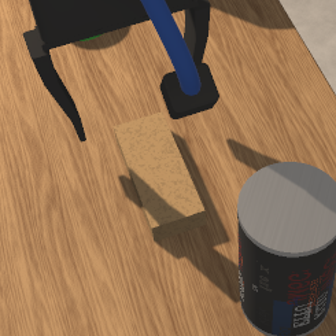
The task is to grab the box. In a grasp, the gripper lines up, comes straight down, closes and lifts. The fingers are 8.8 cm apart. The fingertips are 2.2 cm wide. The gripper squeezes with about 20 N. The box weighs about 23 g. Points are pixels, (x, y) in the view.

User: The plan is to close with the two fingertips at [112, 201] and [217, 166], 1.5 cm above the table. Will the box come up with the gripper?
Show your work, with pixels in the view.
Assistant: Way in: clear.
The fingers overlap it by 0.5 cm from their tips.
Width at the pads: 4.2 cm
Once gripped, the pads press on it head-on.
Weight: about 23 g
Center of mass: [158, 173], 1.5 cm horizontally from the middle of where it's gripped
The pads can hold that.
Answer: Yes.
